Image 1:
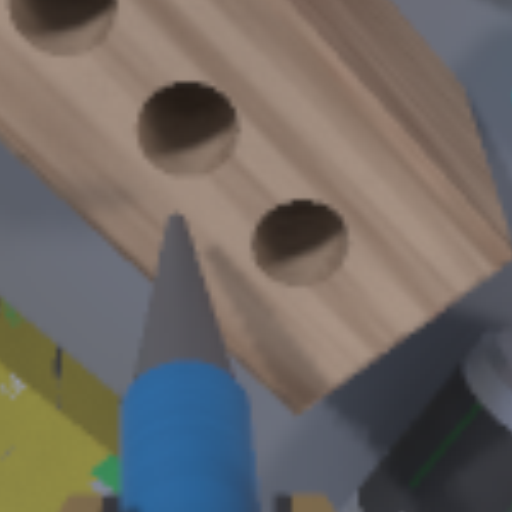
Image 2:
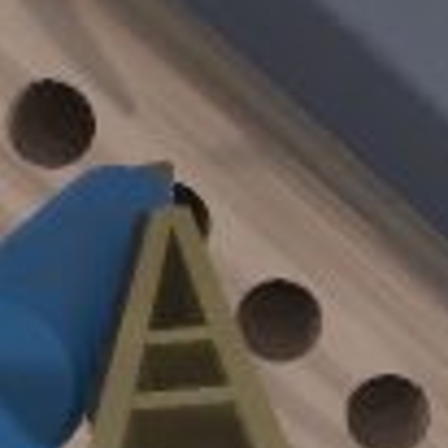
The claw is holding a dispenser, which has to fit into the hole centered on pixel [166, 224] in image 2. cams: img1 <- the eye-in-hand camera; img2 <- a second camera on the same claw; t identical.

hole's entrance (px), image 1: [187, 130]
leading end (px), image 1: [176, 221]
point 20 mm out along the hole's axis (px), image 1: [188, 212]
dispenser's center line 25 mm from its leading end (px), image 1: [181, 342]
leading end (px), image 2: [164, 169]
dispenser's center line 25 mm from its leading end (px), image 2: [135, 205]
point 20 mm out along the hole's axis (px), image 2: [149, 261]
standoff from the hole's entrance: 6.1 mm
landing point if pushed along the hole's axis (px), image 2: [169, 160]
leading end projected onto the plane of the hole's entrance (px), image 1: [176, 197]

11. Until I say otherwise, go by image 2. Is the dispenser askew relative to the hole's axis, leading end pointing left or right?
right

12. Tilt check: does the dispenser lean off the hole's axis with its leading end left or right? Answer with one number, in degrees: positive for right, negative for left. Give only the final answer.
2

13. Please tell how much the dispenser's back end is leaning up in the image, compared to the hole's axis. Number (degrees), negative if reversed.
2

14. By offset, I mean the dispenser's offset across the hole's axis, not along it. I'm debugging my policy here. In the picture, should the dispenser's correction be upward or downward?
Downward

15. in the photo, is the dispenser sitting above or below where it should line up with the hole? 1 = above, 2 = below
1
